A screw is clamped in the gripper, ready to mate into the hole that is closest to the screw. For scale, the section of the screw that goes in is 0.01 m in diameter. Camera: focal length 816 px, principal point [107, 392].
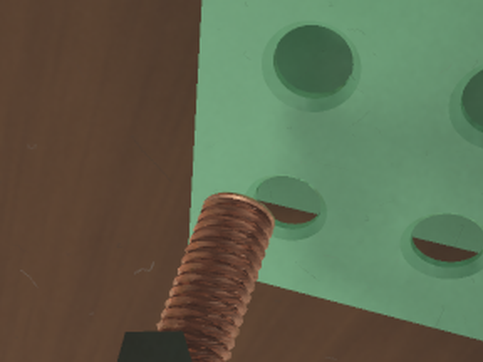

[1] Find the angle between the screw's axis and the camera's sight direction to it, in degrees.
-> 60°

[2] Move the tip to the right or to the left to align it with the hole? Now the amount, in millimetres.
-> Right, 0.7 mm

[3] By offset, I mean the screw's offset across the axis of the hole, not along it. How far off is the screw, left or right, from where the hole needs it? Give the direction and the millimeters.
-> 0.7 mm left

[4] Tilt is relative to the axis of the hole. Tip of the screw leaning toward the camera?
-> Yes

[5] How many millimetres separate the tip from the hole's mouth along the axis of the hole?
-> 25.5 mm

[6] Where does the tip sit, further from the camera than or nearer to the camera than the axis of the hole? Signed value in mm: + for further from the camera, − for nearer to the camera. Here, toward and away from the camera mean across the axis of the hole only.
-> +5.4

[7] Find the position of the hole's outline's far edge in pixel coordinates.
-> [295, 100]

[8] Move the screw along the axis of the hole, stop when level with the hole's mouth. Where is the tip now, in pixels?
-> [291, 97]

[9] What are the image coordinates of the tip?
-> [239, 213]

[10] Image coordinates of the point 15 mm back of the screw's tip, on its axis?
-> [203, 314]

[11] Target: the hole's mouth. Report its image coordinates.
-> [310, 68]

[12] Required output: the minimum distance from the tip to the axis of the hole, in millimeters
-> 5.4 mm
